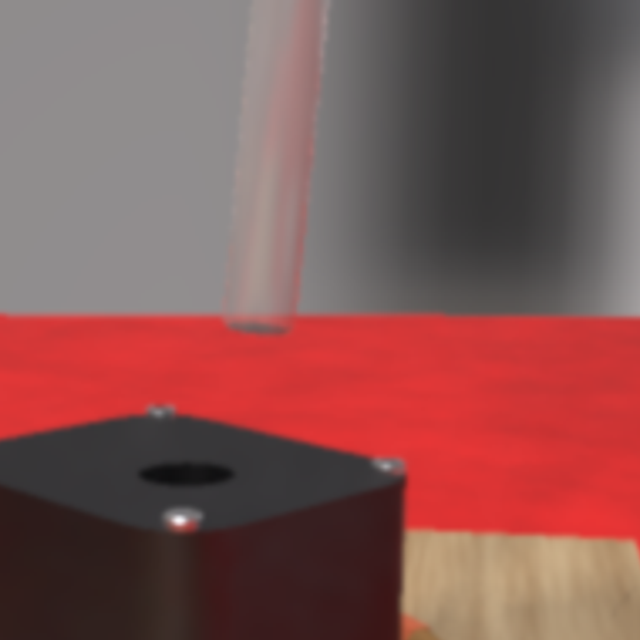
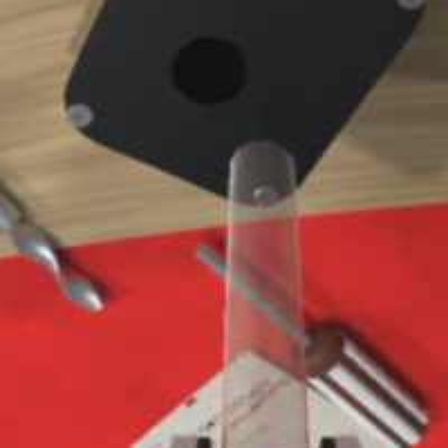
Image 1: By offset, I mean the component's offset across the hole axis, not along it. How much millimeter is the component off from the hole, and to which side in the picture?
11 mm to the right
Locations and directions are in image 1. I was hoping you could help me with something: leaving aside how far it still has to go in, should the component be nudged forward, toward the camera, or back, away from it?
forward
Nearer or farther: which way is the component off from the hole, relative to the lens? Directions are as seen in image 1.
Farther
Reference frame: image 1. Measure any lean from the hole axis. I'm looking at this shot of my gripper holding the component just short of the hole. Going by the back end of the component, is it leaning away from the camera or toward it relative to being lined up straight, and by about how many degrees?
Toward the camera, 1.8°
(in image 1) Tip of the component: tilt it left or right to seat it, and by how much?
Right by 4.9°
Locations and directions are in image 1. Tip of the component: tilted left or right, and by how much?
Left by 4.9°
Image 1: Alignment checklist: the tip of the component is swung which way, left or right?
left
